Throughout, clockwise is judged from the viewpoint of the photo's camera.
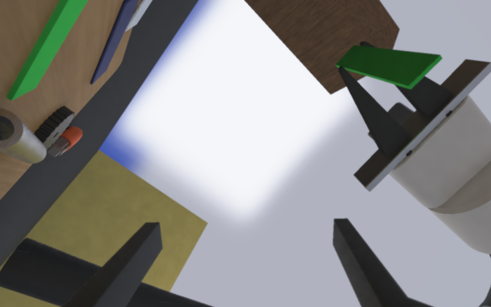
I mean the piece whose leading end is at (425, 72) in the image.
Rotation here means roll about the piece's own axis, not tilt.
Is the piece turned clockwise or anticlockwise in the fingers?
Clockwise
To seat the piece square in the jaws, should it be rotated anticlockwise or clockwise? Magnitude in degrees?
Anticlockwise, 3.2°
